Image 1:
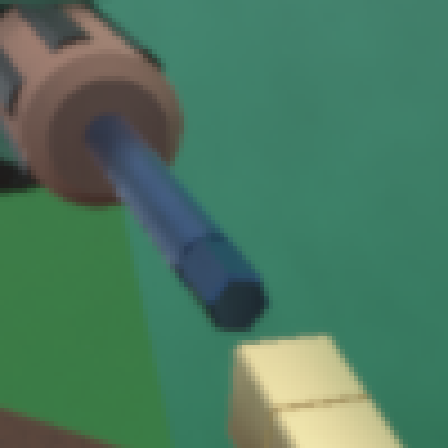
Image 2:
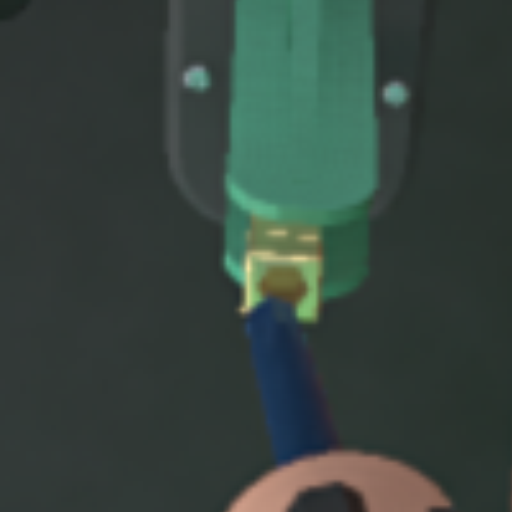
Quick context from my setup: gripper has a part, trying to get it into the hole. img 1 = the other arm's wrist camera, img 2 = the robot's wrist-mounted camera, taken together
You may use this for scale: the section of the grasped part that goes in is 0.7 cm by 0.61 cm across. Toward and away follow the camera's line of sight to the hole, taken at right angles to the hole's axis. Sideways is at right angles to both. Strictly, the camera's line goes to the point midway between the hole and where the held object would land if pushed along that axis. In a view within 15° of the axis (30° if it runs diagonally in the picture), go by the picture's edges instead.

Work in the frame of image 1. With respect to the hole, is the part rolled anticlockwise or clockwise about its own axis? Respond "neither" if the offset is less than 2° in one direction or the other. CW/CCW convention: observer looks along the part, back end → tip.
clockwise
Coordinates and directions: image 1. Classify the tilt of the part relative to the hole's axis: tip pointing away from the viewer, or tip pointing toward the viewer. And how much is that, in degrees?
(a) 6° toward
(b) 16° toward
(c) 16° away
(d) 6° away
a
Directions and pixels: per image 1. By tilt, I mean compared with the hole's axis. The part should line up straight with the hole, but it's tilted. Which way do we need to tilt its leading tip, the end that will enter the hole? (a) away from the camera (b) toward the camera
a
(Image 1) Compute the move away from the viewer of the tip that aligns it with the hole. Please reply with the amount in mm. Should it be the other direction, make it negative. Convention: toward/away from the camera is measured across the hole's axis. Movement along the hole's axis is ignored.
1
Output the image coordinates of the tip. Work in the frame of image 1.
(239, 305)
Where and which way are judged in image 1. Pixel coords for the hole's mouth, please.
(277, 384)
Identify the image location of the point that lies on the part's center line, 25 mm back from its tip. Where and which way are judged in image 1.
(171, 216)
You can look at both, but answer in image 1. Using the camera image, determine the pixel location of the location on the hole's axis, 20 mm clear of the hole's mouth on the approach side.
(212, 275)
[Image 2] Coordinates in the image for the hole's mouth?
(283, 287)
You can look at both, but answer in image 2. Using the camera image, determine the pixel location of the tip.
(271, 318)
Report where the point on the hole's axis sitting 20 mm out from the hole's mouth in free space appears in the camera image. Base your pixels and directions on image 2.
(281, 342)
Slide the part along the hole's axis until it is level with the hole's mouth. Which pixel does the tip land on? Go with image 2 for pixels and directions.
(272, 288)
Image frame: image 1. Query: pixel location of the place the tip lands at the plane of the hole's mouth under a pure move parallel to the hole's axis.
(280, 371)
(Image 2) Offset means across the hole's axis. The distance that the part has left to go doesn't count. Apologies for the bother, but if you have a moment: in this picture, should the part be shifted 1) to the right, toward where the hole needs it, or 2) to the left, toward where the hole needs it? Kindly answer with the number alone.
1
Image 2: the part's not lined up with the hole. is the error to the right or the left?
to the left
